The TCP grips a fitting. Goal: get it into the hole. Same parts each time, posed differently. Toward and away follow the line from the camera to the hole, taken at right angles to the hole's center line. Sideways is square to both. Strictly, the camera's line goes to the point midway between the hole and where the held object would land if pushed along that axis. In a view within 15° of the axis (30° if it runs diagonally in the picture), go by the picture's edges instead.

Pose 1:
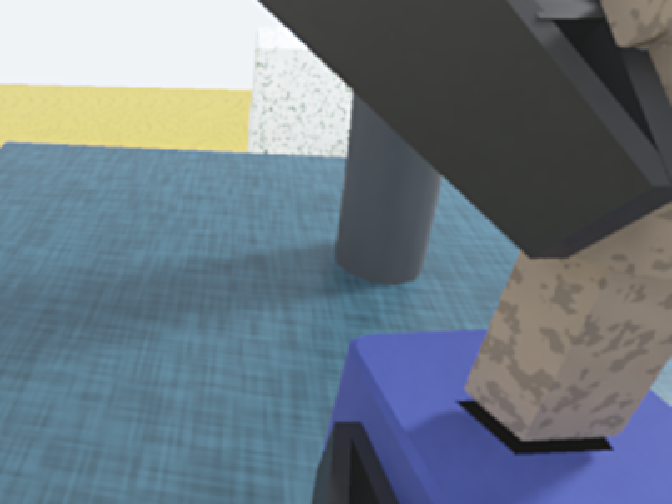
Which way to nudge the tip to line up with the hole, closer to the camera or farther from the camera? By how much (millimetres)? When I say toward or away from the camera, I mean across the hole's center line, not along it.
0 mm

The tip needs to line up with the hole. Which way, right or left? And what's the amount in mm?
0 mm

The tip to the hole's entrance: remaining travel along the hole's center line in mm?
2 mm

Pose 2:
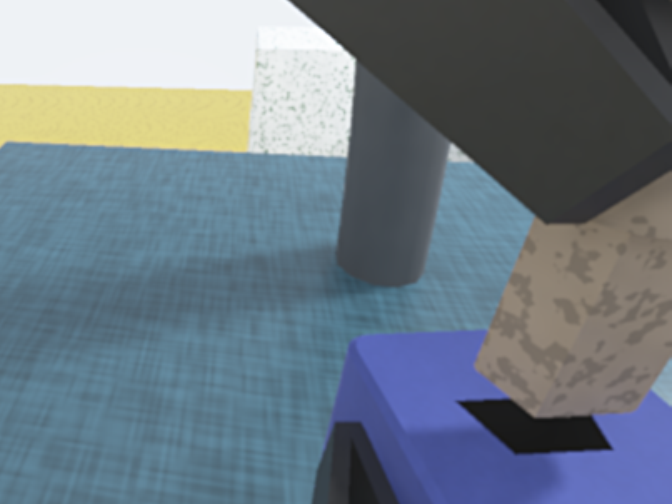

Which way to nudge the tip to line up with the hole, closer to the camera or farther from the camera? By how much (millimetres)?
0 mm

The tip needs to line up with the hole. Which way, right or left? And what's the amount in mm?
0 mm

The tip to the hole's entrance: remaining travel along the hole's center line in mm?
5 mm

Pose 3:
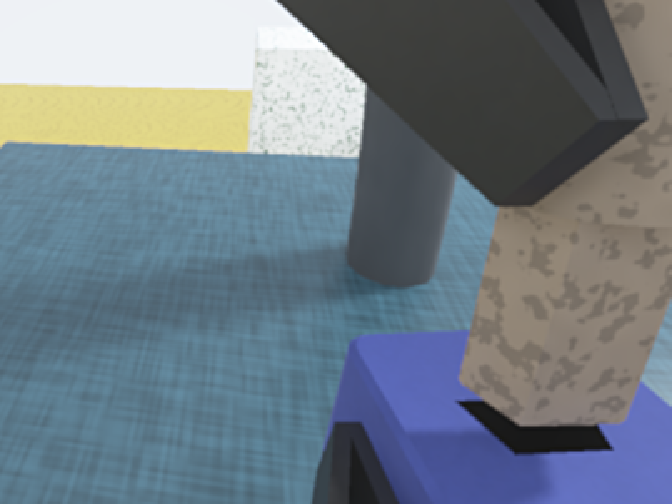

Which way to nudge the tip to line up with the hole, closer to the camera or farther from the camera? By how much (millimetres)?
farther, 2 mm

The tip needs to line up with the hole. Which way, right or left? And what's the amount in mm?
0 mm

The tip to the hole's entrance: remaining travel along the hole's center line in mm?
4 mm

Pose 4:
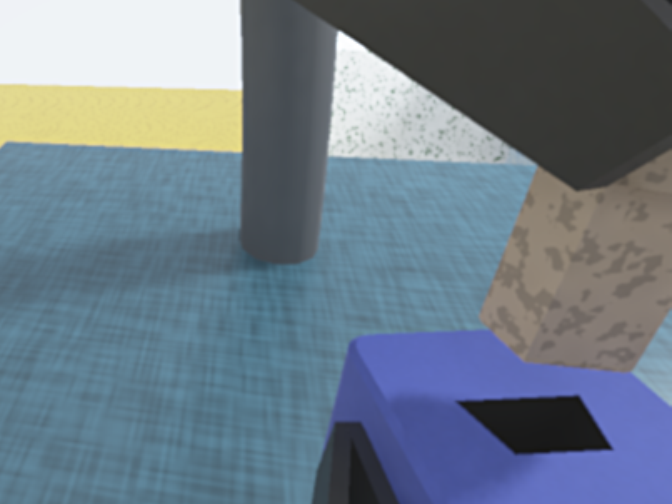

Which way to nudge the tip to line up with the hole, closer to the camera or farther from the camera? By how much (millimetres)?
closer, 5 mm

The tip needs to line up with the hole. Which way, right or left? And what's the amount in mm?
right, 1 mm

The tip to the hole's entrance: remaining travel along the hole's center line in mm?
6 mm

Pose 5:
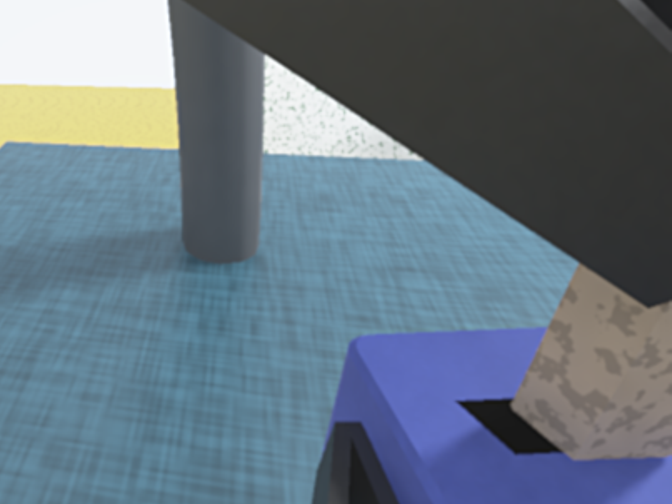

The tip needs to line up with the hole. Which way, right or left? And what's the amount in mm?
left, 4 mm

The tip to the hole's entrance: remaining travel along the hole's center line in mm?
0 mm
